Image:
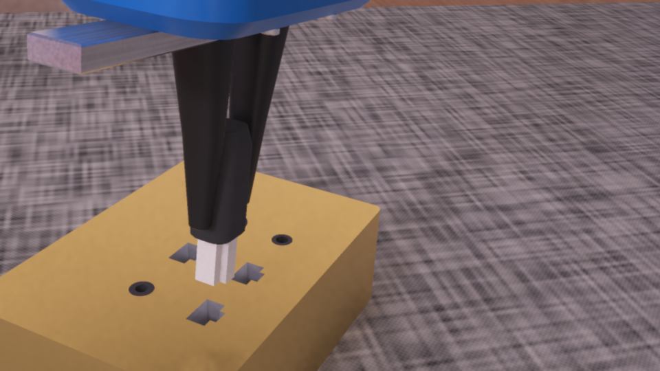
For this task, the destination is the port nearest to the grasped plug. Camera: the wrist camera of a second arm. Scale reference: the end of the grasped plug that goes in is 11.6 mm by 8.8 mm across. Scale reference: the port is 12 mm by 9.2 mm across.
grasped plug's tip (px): (214, 275)
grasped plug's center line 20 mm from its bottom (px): (218, 217)

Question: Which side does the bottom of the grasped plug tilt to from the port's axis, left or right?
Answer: left
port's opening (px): (205, 312)
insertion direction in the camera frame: [-0.06, 0.89, 0.46]
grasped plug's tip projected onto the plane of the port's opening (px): (215, 316)

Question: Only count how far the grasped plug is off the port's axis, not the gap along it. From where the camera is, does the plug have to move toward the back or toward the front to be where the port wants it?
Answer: back
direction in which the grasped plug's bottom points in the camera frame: [-0.12, 0.92, 0.36]

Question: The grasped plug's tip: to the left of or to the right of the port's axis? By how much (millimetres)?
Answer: 3 mm right

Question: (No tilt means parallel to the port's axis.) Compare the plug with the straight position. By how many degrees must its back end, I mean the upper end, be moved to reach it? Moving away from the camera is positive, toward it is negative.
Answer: -5°
